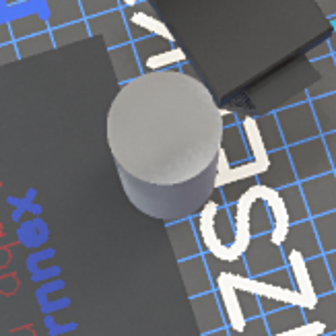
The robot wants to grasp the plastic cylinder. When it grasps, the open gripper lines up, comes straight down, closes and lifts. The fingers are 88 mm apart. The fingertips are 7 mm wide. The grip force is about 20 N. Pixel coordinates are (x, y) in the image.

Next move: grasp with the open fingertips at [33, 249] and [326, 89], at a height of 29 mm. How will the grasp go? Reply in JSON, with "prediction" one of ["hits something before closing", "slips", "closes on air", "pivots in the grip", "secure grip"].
{"prediction": "secure grip"}
